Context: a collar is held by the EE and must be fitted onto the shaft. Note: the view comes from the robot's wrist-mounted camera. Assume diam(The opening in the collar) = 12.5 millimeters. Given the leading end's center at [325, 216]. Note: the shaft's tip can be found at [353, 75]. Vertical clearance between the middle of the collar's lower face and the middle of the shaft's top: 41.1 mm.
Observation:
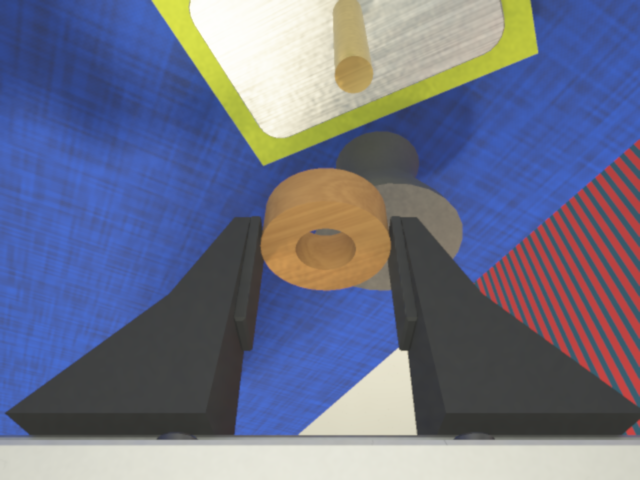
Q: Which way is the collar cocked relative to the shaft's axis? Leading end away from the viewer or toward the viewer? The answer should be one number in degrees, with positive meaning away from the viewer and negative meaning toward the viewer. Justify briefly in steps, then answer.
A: If it were straight, the collar would be seen about 41° from end-on
It's seen about 43° from end-on
Its rear end leans 43 - 41 = 2° away from the viewer, so its leading end points toward the viewer
Final answer: -2
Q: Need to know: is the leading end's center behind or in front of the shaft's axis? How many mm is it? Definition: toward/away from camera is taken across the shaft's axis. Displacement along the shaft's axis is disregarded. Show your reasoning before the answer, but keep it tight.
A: Leading end at [325, 216], shaft at [353, 75]
Gap along the axis ≈ 41.1 mm
Pushed straight on, it lands at [325, 123]
Its miss has a component of 46.8 px away from the viewer
Scale that way ≈ 3.34 px/mm
Offset = 46.8 / 3.34 = 14.0 mm
Final answer: 14.0 mm behind
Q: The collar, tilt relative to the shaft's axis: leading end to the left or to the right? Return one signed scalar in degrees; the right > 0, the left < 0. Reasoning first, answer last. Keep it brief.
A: Leading end at [325, 216]
10 mm back along its center line: [325, 248]
If it were straight, that would be at [325, 247]
The difference has a component of 0.0 px to the left
At about 4.83 px/mm, that's 0.0 / 4.83 = 0.0 mm
Its rear end leans asin(0.0 / 10) = 0° that way
Final answer: 0
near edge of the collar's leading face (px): [321, 167]
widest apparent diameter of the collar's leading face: 120 px
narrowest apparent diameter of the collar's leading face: 88 px
